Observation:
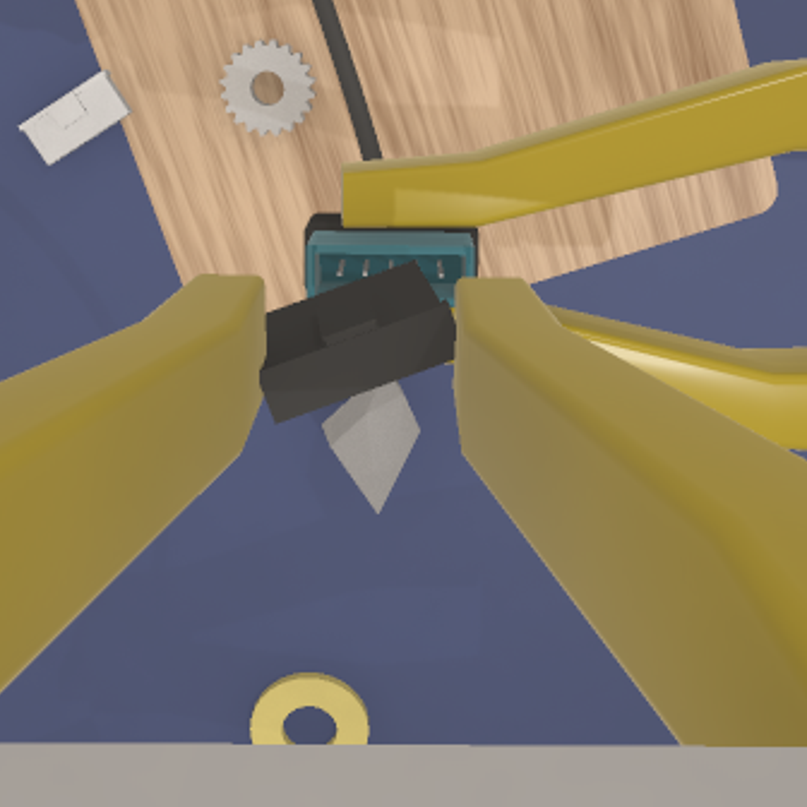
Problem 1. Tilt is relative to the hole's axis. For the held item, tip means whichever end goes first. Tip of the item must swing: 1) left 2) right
2
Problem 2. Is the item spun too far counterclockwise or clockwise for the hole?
Counterclockwise
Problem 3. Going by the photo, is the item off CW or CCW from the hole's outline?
It's off 19° CCW.
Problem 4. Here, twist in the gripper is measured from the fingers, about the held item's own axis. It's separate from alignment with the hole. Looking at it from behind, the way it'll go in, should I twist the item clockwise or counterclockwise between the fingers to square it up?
clockwise
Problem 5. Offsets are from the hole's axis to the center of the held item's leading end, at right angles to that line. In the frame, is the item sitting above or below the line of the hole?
Below
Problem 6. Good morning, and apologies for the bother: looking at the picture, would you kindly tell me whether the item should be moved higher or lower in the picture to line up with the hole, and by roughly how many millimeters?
Higher, by 0.6 mm
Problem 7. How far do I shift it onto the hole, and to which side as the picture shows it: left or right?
6.4 mm to the right
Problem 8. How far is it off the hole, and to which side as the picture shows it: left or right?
6.4 mm to the left
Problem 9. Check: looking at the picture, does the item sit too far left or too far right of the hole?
Too far left
